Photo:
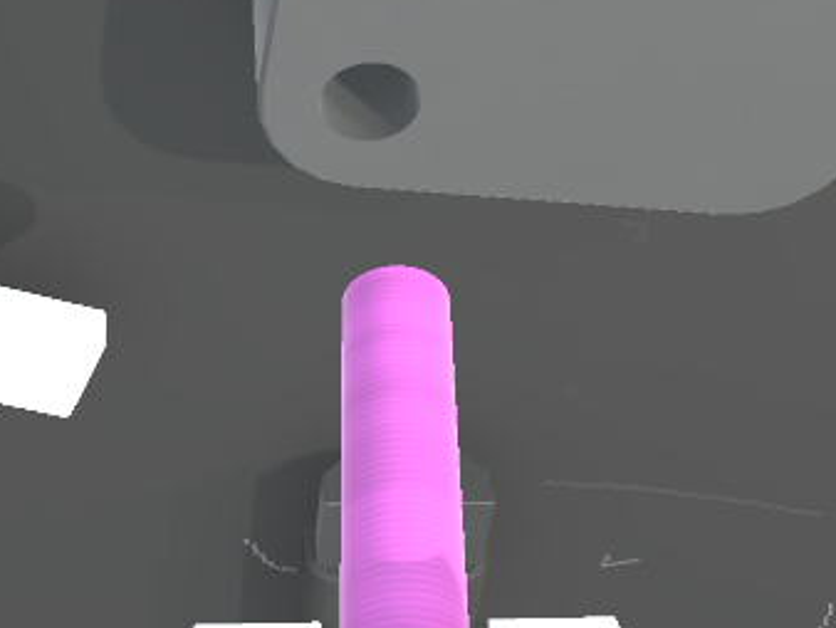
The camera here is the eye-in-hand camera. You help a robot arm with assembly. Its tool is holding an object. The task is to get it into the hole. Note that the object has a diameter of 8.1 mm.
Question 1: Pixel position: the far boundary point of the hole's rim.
(374, 140)
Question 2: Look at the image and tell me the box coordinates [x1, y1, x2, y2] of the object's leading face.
[342, 266, 449, 338]
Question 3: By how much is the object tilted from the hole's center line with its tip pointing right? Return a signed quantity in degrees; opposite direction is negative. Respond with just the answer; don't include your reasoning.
4
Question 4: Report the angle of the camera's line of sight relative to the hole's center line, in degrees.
41 degrees
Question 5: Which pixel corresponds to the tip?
(395, 303)
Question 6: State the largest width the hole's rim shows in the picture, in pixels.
102 px
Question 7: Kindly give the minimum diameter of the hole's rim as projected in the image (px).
77 px
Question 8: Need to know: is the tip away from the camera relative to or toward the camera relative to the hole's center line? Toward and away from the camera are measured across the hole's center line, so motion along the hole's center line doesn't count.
Toward
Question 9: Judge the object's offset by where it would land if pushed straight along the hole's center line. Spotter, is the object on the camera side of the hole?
Yes
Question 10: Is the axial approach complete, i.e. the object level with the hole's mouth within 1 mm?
No
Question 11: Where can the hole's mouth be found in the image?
(370, 102)
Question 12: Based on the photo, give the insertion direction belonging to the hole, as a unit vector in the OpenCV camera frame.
[-0.07, -0.67, 0.74]
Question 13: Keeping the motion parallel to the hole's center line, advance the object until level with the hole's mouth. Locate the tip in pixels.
(370, 97)
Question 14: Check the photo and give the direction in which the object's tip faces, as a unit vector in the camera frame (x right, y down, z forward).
[0.00, -0.68, 0.73]
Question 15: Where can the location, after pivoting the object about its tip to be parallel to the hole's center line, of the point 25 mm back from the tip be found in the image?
(430, 588)
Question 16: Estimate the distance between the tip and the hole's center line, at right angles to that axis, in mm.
0.6 mm
